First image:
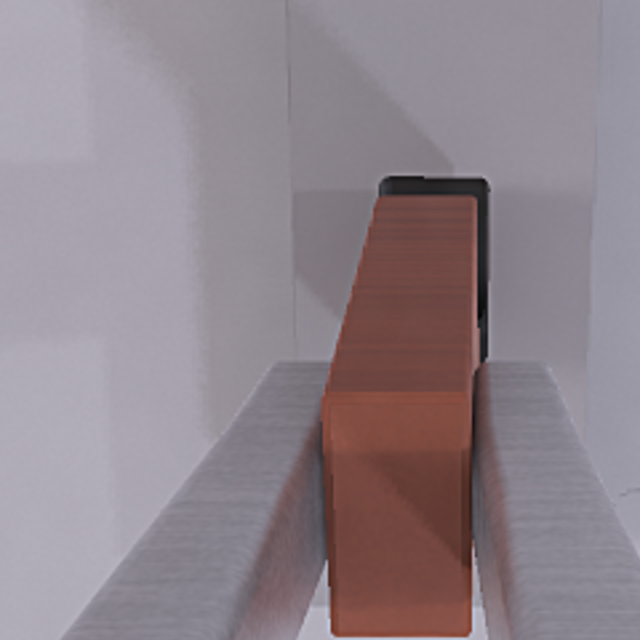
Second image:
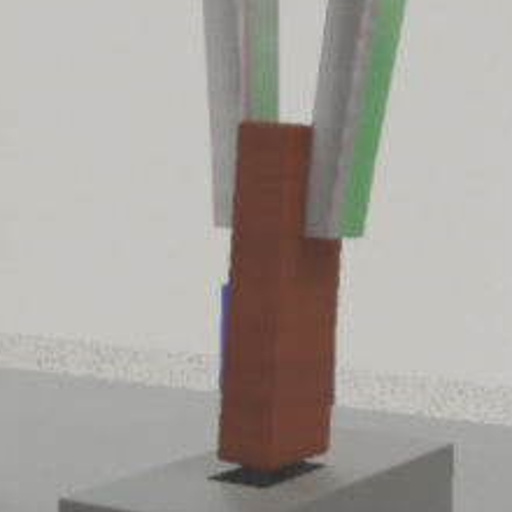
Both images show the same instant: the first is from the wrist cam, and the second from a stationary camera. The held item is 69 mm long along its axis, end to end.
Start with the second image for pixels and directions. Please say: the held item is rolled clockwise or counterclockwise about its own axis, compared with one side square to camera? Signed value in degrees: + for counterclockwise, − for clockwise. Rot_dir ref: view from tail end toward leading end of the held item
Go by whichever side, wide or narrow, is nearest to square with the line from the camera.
-30
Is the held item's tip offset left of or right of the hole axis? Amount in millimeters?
right, 1.1 mm
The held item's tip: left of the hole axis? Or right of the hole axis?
right
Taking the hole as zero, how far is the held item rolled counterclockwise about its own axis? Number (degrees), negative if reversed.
1
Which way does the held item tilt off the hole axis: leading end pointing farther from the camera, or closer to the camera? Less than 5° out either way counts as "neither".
neither
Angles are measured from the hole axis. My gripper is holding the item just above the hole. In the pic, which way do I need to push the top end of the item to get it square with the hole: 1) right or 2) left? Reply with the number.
2
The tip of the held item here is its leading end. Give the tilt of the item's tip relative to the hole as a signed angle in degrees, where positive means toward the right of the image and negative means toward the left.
-2°
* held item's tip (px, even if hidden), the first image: (428, 285)
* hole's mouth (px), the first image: (434, 273)
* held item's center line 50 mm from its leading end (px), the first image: (408, 439)
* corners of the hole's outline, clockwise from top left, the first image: (378, 176), (490, 177), (487, 366), (379, 365)
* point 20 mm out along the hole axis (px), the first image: (432, 317)
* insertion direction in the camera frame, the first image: [-0.02, -0.31, 0.95]
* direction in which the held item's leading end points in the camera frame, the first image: [0.00, -0.34, 0.94]
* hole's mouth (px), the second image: (268, 471)
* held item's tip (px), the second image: (273, 457)
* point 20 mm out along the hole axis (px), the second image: (270, 374)
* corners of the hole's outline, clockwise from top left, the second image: (203, 479), (271, 456), (330, 465), (264, 489)
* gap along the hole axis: 2.9 mm
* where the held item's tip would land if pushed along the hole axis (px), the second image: (273, 471)
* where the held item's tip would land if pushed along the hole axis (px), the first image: (428, 279)
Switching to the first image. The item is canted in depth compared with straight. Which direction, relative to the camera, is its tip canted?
Toward the camera
